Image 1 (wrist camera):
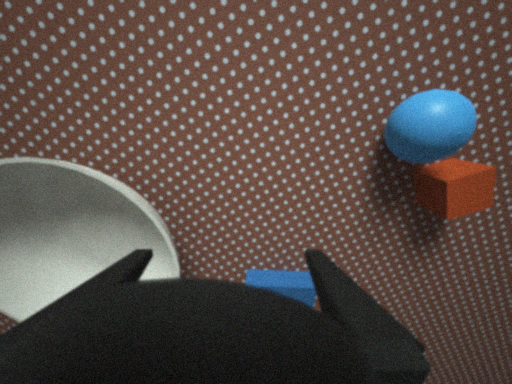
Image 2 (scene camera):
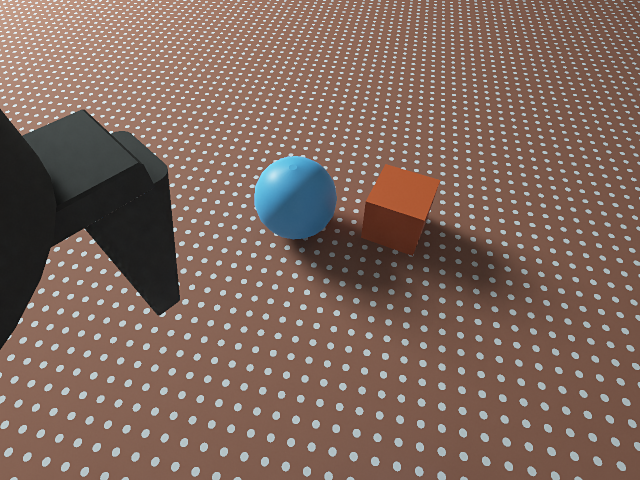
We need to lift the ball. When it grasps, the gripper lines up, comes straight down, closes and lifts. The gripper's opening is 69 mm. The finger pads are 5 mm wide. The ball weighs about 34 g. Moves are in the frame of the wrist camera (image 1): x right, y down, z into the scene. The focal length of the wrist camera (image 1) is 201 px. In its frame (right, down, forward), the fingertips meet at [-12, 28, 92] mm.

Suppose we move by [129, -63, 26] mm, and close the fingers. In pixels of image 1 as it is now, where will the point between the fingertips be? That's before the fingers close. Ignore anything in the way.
[454, 132]

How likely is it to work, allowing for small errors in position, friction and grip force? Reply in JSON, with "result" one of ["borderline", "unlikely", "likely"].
{"result": "unlikely"}

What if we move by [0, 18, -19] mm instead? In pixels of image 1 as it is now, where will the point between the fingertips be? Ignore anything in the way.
[222, 319]

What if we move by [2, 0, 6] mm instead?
[235, 248]
